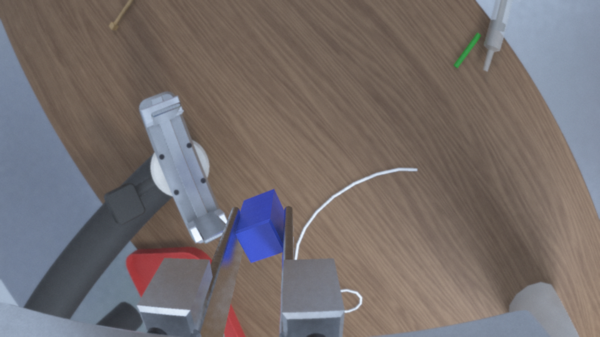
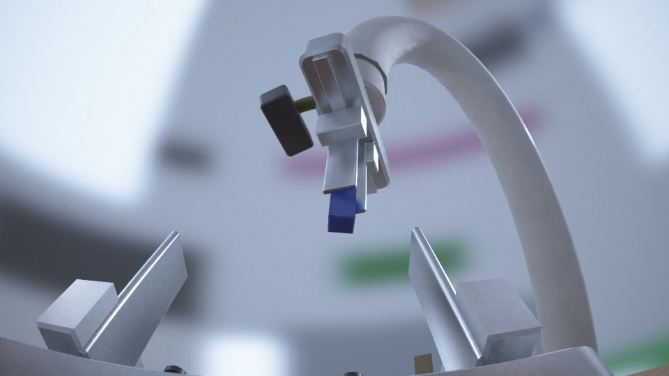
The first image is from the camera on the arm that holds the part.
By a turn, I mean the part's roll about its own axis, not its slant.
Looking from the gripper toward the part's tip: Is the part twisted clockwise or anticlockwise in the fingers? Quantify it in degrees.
21.1 degrees anticlockwise
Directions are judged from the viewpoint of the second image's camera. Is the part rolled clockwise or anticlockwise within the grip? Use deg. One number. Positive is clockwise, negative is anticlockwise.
21.1
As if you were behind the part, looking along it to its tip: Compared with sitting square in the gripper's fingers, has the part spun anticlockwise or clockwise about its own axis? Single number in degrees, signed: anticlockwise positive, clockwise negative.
21.1
